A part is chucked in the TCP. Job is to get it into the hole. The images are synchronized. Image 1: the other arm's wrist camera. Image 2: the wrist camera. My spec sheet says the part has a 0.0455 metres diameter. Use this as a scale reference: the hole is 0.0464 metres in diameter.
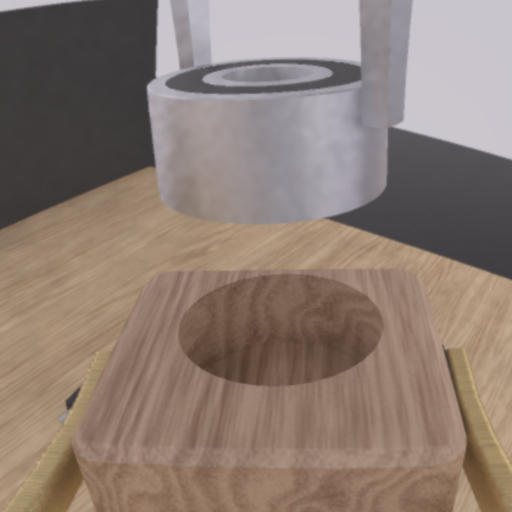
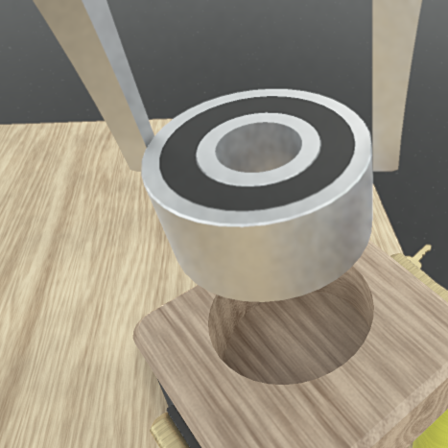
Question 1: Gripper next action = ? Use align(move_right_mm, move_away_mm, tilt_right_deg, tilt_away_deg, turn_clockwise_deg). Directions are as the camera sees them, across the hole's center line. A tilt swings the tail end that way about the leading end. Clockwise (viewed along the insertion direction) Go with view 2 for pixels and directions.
align(0.0, 0.0, 0, 0, 0)

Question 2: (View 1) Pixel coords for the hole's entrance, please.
(280, 322)

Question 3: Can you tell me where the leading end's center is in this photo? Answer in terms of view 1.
(272, 179)

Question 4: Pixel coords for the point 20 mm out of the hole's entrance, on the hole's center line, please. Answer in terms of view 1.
(275, 241)

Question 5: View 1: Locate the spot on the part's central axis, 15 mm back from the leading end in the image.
(268, 106)

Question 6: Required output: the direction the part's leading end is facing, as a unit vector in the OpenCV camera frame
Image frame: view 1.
[0.03, 0.86, 0.51]

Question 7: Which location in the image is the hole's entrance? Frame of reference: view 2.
(292, 308)

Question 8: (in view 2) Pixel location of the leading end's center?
(274, 222)

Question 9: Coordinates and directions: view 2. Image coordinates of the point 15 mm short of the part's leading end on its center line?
(264, 171)

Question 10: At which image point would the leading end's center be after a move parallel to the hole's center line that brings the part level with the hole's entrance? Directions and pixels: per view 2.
(292, 308)

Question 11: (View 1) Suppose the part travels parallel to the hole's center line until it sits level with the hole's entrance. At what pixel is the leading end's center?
(280, 322)

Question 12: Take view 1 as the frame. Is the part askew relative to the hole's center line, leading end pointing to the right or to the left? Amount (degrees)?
0.0°
